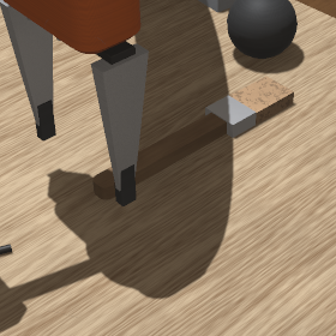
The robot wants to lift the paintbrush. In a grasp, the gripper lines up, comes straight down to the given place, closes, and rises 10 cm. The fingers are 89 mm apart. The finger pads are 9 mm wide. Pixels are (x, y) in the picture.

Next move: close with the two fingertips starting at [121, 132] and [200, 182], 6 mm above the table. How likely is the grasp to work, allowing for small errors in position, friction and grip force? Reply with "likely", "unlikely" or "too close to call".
likely
